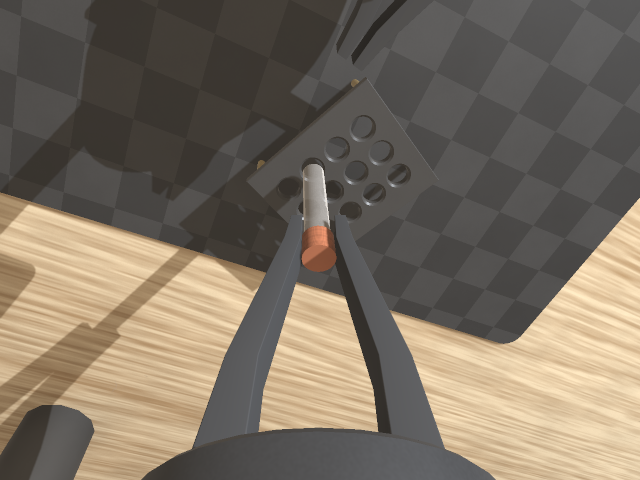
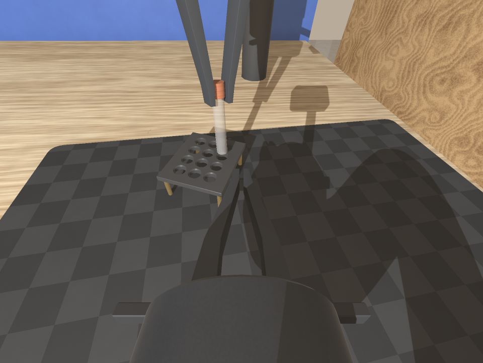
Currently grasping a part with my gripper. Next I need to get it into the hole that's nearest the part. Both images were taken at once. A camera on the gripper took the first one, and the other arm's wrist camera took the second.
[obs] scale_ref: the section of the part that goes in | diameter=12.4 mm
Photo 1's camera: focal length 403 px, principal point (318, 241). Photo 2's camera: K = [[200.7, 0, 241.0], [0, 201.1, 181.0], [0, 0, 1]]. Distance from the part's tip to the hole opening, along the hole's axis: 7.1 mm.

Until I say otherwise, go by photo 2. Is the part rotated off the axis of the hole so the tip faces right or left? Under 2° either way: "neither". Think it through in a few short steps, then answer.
Tip at (222, 152)
50 mm back along its center line: (218, 111)
If it were straight, that would be at (220, 114)
The difference has a component of 1.1 px left
At about 0.96 px/mm, that's 1.1 / 0.96 = 1.1 mm
Its tail end leans asin(1.1 / 50) = 1° that way, so its tip points right
Answer: neither

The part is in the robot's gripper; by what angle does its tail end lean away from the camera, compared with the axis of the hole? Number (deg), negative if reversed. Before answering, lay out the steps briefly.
Tip at (222, 152)
50 mm back along its center line: (218, 111)
If it were straight, that would be at (220, 114)
The difference has a component of 3.1 px away from the camera
At about 0.5 px/mm, that's 3.1 / 0.5 = 6.2 mm
Its tail end leans asin(6.2 / 50) = 7° that way, so its tip points toward the camera
Answer: 7
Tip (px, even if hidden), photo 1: (313, 172)
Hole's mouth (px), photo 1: (312, 169)
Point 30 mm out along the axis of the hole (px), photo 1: (316, 189)
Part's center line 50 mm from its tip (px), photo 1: (316, 220)
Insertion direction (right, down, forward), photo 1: [-0.08, -0.50, 0.86]
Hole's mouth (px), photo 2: (222, 156)
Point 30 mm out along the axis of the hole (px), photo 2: (221, 136)
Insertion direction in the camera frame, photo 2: [-0.03, 0.67, 0.74]
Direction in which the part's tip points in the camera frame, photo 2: [0.01, 0.75, 0.66]
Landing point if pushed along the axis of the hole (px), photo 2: (222, 156)
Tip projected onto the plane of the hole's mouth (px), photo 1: (312, 168)
